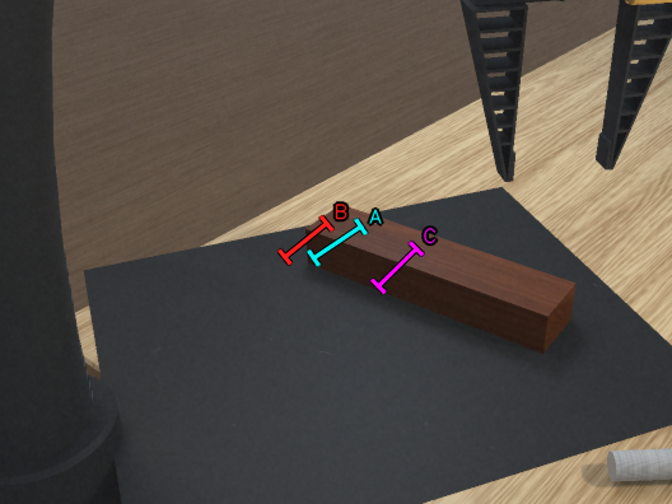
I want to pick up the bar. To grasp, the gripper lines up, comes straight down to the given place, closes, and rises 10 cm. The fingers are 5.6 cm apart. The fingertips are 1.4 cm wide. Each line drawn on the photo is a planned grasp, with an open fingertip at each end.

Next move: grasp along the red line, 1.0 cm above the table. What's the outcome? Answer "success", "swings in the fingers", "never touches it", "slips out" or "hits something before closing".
never touches it
